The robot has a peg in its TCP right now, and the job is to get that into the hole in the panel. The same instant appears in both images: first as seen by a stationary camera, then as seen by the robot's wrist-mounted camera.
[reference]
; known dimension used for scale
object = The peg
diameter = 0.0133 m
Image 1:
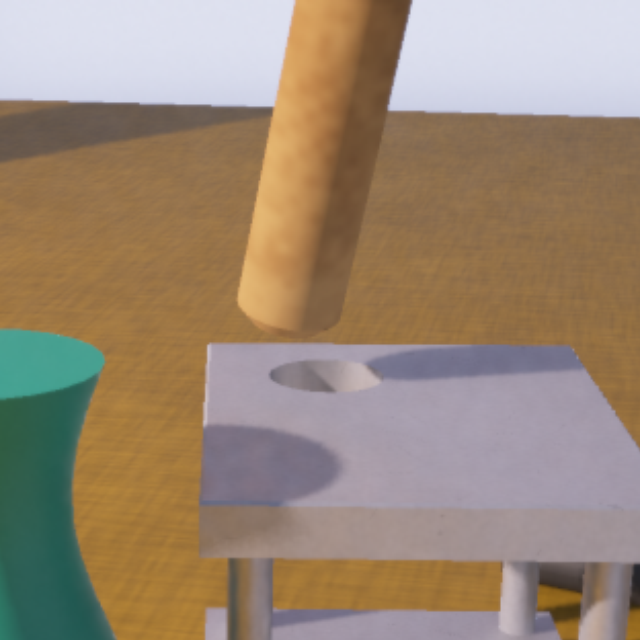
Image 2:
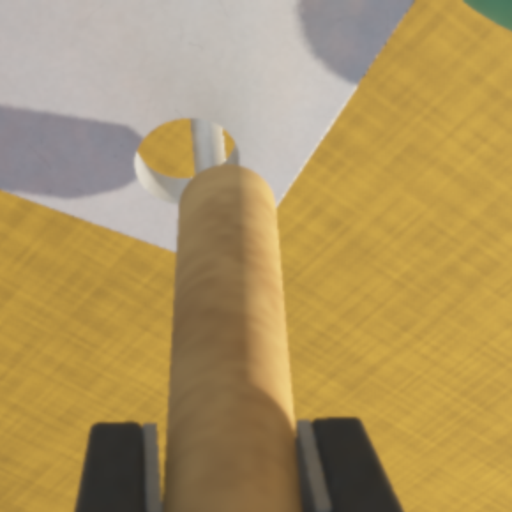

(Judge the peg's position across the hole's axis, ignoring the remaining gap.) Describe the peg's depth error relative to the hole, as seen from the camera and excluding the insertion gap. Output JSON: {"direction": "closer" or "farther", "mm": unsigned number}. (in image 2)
{"direction": "farther", "mm": 2.3}

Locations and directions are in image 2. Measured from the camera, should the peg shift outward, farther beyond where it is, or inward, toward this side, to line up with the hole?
Inward

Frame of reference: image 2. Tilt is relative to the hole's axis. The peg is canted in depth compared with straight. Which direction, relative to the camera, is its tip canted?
Away from the camera

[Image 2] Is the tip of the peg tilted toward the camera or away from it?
away

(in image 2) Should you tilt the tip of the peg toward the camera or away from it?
toward

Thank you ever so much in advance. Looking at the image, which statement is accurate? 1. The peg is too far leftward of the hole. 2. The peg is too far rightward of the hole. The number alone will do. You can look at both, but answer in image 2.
2

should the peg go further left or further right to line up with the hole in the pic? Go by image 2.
further left

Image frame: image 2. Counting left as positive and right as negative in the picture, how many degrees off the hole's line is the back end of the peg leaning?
2.5°
